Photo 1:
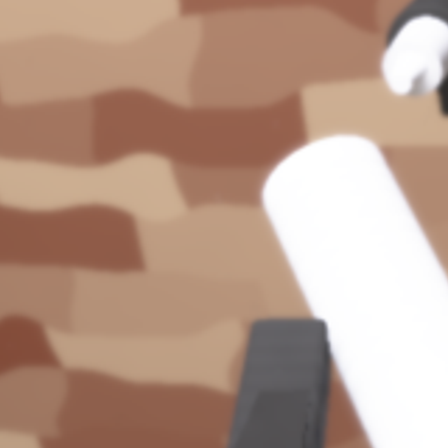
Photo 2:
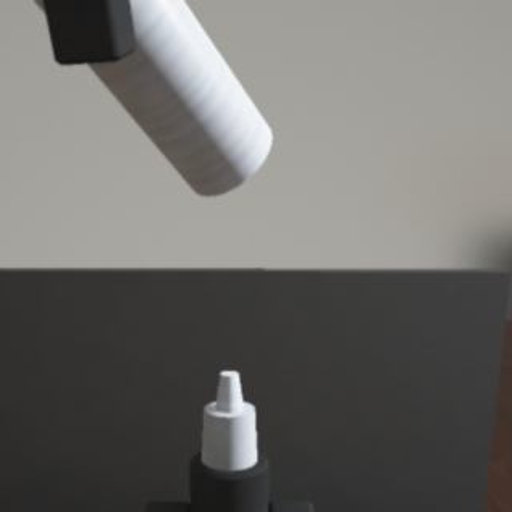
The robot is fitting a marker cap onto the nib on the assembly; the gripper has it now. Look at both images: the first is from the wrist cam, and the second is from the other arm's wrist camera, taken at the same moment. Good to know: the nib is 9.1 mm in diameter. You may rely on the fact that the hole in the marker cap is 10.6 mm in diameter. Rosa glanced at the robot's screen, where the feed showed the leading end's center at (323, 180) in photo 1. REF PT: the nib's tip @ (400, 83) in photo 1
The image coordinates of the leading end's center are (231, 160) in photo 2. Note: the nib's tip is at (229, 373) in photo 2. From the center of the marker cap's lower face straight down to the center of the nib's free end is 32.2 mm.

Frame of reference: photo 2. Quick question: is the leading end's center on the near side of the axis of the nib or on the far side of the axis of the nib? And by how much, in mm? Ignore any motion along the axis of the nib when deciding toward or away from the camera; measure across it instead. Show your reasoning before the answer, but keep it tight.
Photo 2: leading end at (231, 160), nib at (229, 373)
Photo 1: leading end at (323, 180), nib at (400, 83)
Let g be the gap along the axis, d the offset away from photo 2's camera, and s the offset to the right in photo 2
s ≈ 0.2 mm
In photo 2 it looks 30.9 mm out along the axis: 0.96 g + 0.28 d = 30.9
In photo 1 it looks 0.1 mm across the axis (right is positive): -0.7 d - 0.72 s = 0.1
Solving: g = 32.3 mm, d = -0.3 mm
Answer: Near side, 0.3 mm

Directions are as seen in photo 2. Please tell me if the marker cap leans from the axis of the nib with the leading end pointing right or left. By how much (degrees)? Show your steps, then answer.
Leading end at (231, 160)
20 mm back along its center line: (145, 47)
If it were straight, that would be at (231, 6)
The difference has a component of 81.7 px left
At about 7.65 px/mm, that's 81.7 / 7.65 = 10.7 mm
Its back end leans asin(10.7 / 20) = 32° that way, so its leading end points right
Answer: Right, 32 degrees

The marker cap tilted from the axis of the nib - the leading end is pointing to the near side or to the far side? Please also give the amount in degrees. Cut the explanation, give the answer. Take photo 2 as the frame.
Far side, 38 degrees
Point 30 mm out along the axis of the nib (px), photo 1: (326, 174)
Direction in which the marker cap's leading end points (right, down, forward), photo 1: [-0.42, -0.72, 0.55]
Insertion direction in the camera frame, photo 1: [0.24, -0.38, 0.89]
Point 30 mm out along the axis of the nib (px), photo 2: (229, 176)
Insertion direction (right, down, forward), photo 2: [0.00, 0.96, 0.30]
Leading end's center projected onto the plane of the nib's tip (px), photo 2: (230, 374)
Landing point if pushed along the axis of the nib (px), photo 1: (403, 81)
